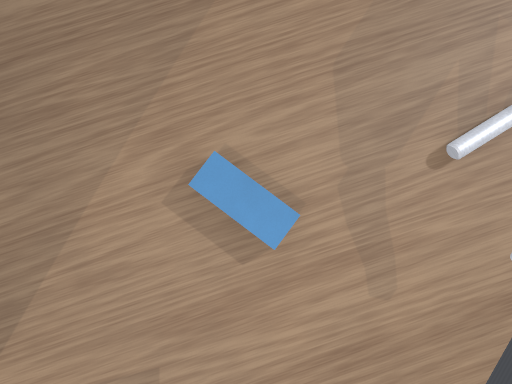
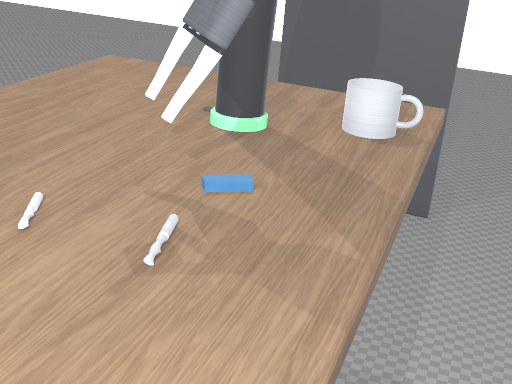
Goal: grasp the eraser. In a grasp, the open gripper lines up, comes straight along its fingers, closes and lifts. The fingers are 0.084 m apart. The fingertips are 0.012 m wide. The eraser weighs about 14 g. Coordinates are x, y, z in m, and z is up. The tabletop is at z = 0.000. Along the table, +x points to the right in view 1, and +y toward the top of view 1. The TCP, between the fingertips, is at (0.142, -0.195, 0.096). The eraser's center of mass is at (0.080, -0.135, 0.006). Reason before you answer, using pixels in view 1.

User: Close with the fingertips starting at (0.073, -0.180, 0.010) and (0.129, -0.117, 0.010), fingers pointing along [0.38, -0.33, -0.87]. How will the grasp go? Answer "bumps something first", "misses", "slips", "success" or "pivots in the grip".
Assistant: Open fingertips: (231, 282) and (330, 167)
Their height above the table: 0.010 m
Way in: clear.
The fingers overlap it by 0.007 m from their tips.
Width at the pads: 0.024 m
Once gripped, the pads press on it about 5° from head-on.
Weight: about 14 g
Center of mass: (244, 200)
The pads can hold that.
Answer: success
